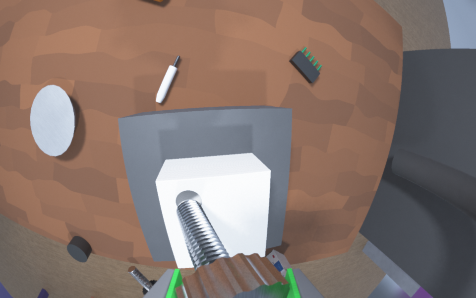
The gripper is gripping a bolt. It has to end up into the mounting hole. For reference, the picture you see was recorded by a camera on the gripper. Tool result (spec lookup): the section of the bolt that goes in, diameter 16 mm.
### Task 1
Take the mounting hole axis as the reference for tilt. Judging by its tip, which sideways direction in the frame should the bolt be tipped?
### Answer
Right
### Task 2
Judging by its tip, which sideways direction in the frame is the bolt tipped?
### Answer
Left
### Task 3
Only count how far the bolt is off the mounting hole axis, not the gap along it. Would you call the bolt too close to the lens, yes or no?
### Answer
No
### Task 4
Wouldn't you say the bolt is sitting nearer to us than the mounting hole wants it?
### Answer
No
